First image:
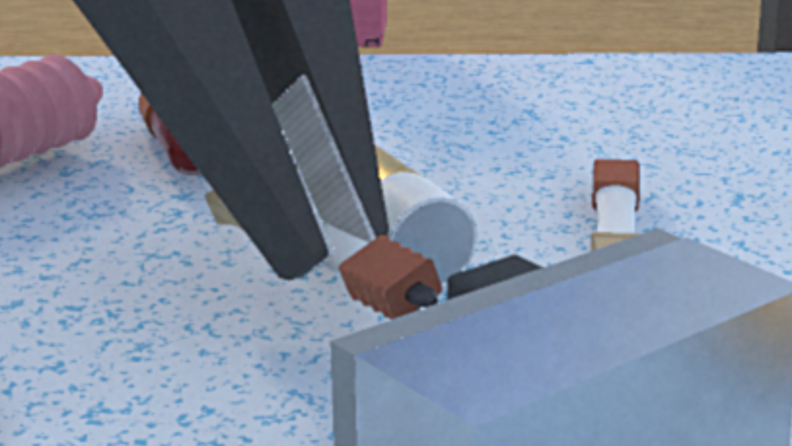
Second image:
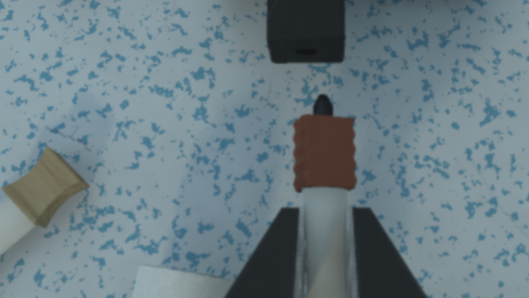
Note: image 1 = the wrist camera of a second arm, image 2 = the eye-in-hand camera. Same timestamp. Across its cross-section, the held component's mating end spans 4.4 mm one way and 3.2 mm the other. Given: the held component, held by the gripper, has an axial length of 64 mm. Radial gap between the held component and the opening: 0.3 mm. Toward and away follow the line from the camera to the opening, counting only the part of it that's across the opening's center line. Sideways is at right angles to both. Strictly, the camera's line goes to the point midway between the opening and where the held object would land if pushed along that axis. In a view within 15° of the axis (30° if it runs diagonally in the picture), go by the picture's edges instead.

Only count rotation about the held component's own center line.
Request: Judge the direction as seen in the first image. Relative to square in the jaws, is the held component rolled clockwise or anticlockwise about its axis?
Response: Anticlockwise

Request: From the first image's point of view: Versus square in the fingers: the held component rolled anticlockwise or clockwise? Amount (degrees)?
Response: Anticlockwise, 20°

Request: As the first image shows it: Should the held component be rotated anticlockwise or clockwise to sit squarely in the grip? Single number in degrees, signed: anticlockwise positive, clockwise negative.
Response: -20
